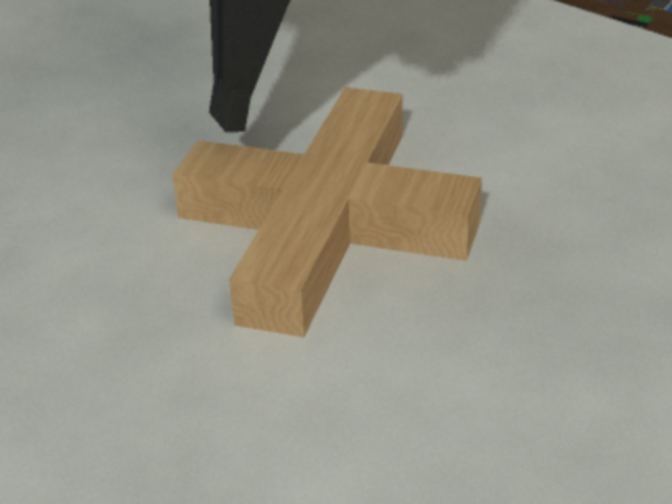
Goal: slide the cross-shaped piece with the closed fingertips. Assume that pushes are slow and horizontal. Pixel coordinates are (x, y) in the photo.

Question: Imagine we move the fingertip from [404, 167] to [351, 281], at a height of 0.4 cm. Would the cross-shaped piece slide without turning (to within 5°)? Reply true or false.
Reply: false

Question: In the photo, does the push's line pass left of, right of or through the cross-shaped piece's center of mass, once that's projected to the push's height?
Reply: Right of it

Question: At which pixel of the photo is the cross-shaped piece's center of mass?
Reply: [326, 198]

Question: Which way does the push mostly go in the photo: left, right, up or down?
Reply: down
